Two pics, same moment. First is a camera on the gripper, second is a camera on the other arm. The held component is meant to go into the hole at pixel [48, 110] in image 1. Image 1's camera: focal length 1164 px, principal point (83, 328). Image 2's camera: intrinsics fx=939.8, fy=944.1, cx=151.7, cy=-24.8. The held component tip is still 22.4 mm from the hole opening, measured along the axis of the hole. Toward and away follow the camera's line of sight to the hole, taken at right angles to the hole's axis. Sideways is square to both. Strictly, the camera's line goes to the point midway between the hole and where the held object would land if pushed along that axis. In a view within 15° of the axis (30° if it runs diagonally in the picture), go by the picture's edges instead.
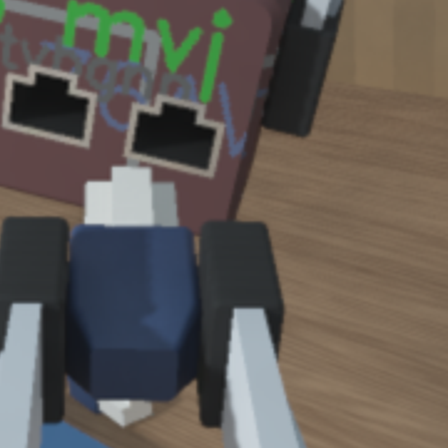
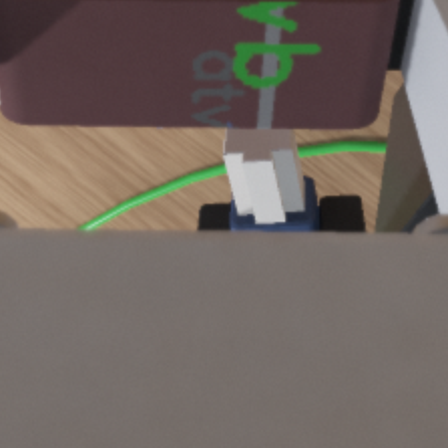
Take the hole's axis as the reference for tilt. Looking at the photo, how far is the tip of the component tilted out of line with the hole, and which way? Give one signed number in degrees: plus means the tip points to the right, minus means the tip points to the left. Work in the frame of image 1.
-13°

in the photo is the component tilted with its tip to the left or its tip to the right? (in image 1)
left

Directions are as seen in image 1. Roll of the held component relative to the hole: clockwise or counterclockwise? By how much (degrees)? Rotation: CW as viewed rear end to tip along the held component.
7° counterclockwise

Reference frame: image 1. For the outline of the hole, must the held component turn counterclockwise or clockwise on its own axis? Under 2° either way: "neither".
clockwise

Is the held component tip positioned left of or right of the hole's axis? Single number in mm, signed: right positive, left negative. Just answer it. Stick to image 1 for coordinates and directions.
17
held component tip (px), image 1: (129, 203)
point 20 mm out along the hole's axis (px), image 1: (8, 167)
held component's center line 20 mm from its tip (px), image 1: (131, 285)
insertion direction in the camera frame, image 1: [0.25, -0.54, 0.80]
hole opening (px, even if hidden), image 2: (154, 27)
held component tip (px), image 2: (257, 137)
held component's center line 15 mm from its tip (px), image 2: (271, 199)
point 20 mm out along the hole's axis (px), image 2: (153, 123)
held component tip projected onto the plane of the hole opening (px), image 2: (267, 30)
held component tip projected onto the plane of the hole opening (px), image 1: (162, 134)
